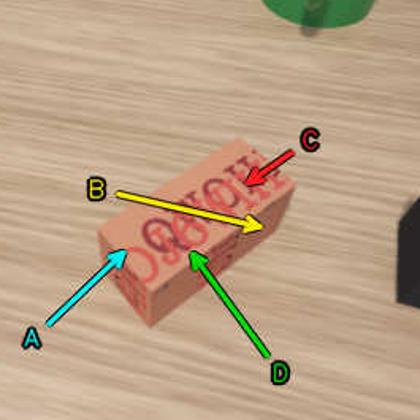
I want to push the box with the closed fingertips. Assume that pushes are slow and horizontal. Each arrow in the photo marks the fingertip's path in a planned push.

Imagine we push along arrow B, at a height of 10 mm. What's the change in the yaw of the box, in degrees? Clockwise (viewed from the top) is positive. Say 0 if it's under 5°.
44
